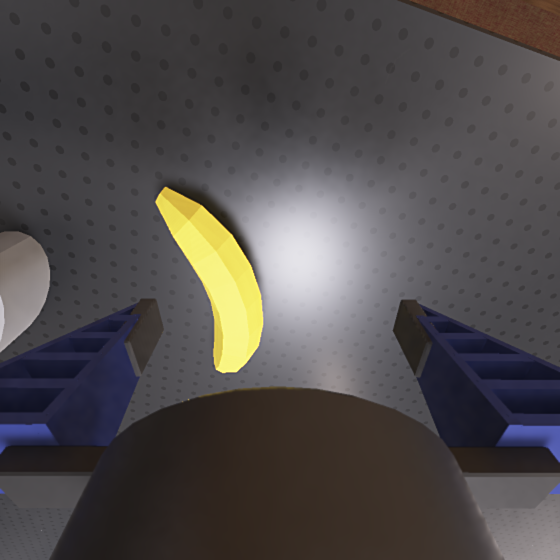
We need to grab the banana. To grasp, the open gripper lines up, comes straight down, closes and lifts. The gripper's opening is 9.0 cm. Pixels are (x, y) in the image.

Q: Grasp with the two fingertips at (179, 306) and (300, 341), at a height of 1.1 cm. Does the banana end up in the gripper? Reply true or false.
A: true
